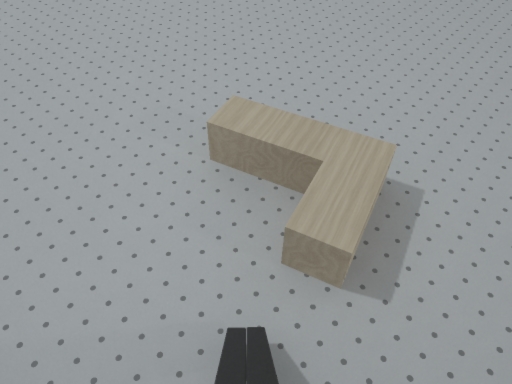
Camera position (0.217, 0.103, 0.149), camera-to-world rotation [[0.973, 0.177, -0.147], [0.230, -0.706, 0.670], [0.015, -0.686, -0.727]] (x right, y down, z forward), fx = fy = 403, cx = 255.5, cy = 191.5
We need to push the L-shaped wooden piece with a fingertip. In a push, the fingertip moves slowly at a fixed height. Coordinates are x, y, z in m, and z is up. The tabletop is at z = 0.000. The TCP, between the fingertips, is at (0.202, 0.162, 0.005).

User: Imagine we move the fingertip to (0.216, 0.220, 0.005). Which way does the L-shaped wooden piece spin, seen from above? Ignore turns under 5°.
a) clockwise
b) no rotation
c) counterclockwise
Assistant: c

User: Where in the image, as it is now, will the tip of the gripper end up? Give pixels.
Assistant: (307, 228)

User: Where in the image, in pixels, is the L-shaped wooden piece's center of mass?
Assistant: (307, 172)

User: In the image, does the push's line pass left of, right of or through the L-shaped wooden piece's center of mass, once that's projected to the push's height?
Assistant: Right of it

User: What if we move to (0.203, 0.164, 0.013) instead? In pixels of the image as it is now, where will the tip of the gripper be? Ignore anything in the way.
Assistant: (249, 329)

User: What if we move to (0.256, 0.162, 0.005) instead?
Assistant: (398, 380)
